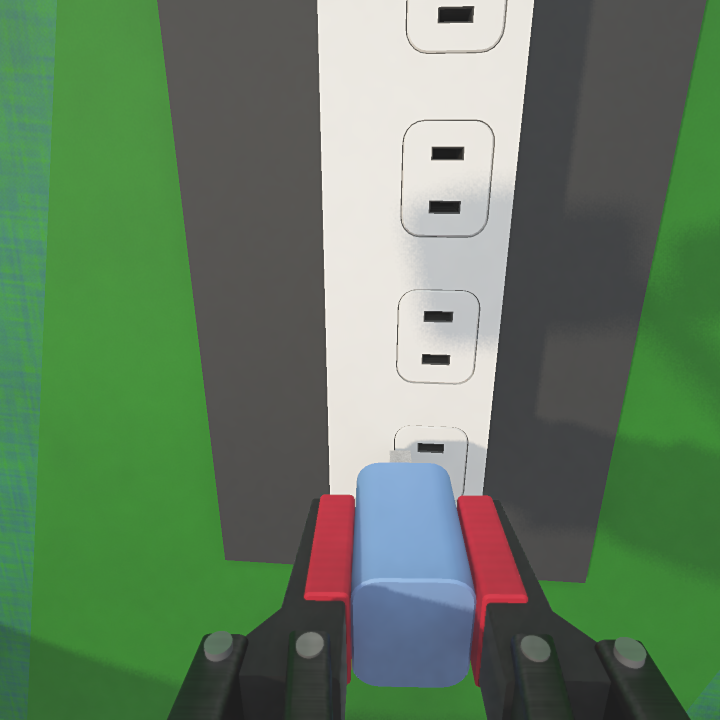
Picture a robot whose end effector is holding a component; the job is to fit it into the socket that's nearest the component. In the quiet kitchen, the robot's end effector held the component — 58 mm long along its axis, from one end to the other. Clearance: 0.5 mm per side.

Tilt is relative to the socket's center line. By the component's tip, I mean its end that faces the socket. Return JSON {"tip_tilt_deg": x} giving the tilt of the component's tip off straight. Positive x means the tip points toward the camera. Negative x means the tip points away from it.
{"tip_tilt_deg": 2.3}
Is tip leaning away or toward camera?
toward
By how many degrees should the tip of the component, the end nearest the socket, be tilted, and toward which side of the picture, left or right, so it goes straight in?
3.2° to the right
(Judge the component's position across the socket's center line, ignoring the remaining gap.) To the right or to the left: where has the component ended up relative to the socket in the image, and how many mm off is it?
To the left, 9.3 mm
